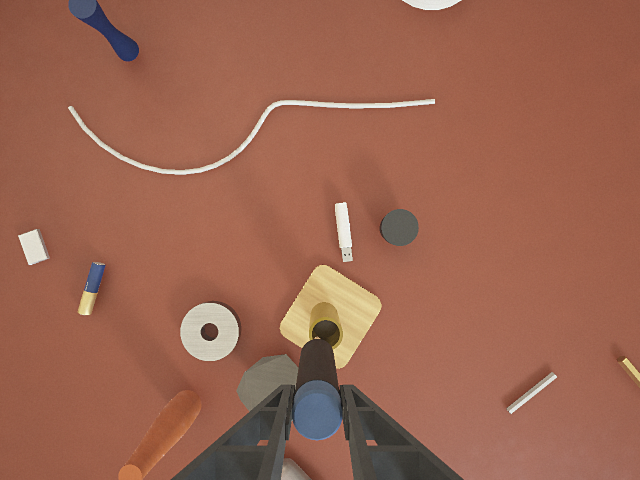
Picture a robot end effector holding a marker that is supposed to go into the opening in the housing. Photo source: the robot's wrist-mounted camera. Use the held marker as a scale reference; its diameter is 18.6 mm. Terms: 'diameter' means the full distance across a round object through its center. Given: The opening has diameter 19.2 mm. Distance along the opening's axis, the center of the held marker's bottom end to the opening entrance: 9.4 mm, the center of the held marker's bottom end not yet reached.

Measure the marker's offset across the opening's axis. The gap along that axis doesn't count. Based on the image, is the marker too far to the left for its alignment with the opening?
Yes

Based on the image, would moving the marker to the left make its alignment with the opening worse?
Yes

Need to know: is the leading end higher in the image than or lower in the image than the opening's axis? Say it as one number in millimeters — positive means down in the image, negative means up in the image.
+0.3

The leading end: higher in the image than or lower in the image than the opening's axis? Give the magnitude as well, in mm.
Lower, 0.3 mm
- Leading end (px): x=317, y=337
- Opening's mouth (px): x=325, y=334
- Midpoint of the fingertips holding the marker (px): x=317, y=391
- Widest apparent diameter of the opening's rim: 28 px
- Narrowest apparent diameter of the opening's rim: 28 px
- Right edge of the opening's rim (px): x=339, y=334
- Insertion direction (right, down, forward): [0.00, 0.00, 1.00]
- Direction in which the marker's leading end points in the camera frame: [0.00, 0.00, 1.00]
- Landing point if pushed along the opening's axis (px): x=317, y=334
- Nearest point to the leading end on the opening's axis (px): x=326, y=337
